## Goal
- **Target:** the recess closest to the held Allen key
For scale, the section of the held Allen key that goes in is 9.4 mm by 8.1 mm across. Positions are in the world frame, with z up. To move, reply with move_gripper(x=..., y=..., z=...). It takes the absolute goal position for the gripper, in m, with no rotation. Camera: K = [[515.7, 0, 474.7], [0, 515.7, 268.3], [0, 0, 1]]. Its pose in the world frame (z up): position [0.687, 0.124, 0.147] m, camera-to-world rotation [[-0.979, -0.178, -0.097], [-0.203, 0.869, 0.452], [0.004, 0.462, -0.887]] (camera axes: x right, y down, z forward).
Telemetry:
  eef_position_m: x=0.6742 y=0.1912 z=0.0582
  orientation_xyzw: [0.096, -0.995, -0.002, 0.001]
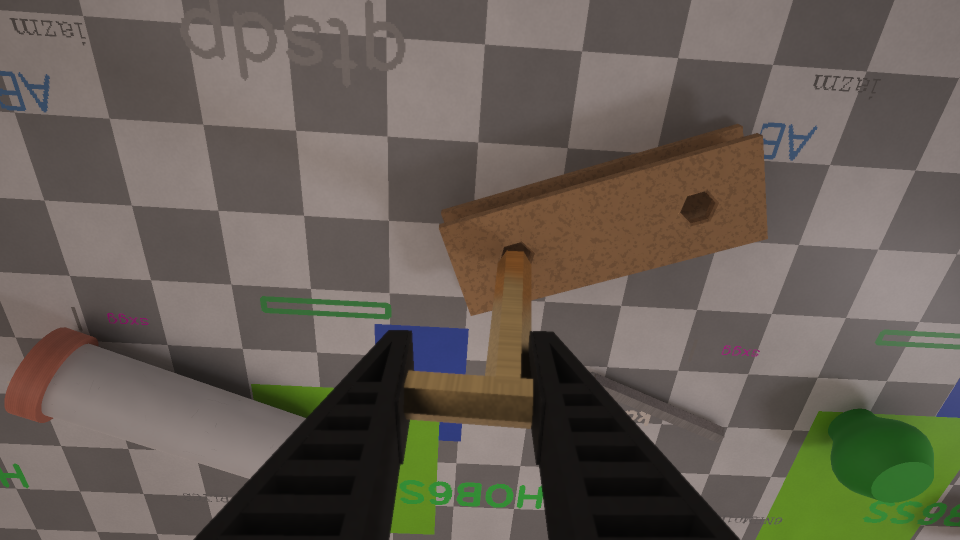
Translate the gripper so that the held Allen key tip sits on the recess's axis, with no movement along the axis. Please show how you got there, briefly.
Now at x=0.6742 y=0.1912 z=0.0582
Move by x=-0.0009 y=0.0004 z=0.0000
x: 0.6742 - 0.0009 = 0.6733
y: 0.1912 + 0.0004 = 0.1916
z: 0.0582 + 0.0000 = 0.0582
So: move_gripper(x=0.6733, y=0.1916, z=0.0582)

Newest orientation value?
[0.096, -0.995, -0.002, 0.001]
